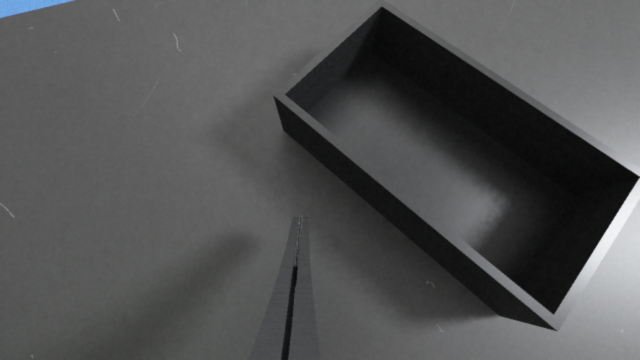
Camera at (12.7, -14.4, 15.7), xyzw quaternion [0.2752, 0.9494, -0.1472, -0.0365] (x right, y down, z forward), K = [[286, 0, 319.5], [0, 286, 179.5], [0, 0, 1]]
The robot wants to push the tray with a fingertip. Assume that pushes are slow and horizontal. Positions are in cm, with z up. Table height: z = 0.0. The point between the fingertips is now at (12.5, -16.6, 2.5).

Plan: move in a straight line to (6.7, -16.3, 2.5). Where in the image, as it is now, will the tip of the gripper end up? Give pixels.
(406, 165)

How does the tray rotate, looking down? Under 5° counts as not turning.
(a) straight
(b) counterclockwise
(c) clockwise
a
